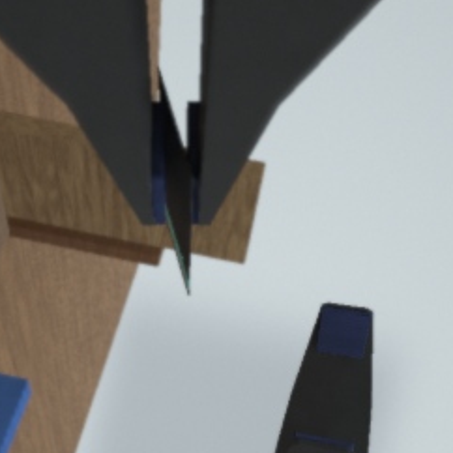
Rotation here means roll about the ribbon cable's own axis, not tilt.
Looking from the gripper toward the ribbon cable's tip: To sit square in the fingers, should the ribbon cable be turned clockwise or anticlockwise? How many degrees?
15.5° clockwise
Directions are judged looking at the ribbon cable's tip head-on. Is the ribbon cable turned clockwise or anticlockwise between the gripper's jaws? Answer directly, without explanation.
clockwise
